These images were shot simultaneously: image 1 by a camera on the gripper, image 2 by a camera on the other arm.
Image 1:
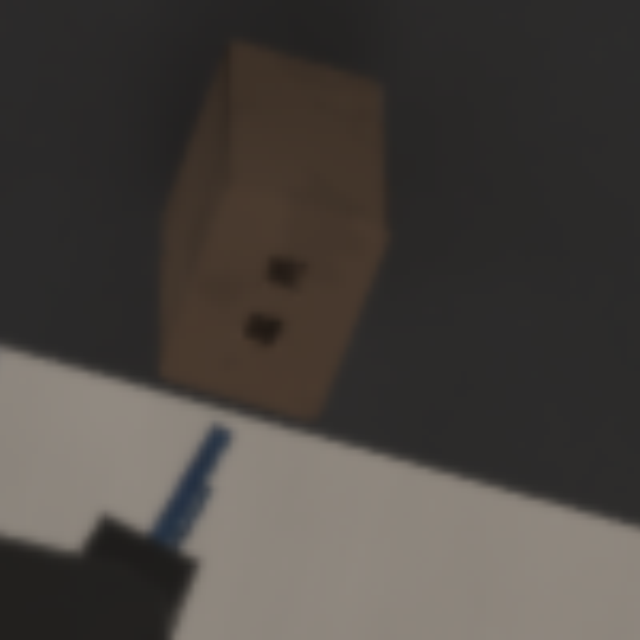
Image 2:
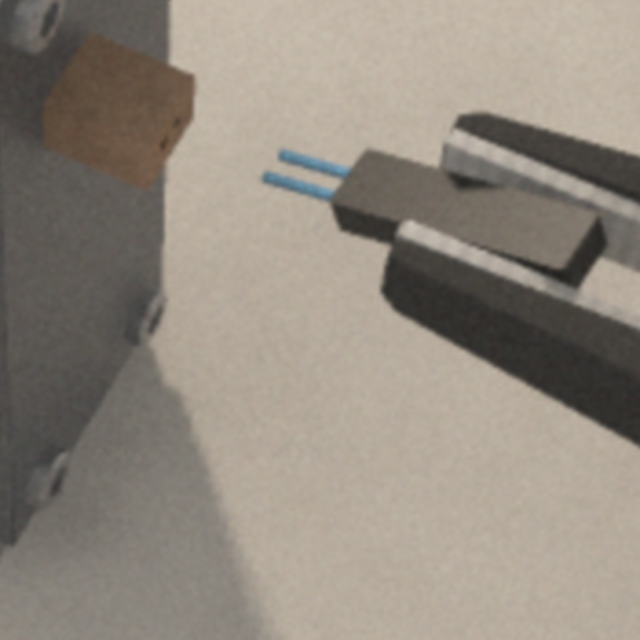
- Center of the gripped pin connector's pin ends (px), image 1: (211, 462)
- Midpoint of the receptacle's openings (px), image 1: (273, 303)
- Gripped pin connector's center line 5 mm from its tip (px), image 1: (159, 550)
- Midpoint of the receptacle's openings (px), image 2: (171, 133)
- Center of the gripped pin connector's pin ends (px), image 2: (272, 165)
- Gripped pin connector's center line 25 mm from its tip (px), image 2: (534, 241)
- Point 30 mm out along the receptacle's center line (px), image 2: (502, 271)
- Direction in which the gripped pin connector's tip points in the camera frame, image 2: [-0.83, -0.25, 0.50]
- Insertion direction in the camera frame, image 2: [-0.91, -0.38, 0.19]
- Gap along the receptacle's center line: 9 mm
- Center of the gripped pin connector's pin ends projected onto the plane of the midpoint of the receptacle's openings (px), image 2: (168, 122)
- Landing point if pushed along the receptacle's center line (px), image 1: (212, 300)
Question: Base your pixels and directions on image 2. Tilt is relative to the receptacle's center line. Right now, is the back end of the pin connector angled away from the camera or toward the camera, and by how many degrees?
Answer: Toward the camera, 19 degrees
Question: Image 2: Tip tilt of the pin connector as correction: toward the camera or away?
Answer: As correction, the tip should be tilted 19° toward the camera.
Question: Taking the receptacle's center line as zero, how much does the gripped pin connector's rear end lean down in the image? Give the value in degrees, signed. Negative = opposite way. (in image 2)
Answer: -5
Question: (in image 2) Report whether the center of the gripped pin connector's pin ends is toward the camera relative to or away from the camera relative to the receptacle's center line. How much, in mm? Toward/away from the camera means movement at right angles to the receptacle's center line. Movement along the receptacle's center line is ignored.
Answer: Toward, 2 mm
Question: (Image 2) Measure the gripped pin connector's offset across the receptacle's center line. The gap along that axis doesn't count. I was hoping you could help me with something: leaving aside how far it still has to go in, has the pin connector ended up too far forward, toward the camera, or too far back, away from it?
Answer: forward
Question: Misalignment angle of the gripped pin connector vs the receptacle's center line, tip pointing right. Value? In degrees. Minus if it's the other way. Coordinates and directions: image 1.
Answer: 20
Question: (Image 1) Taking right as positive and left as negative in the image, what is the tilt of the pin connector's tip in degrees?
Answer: 20°
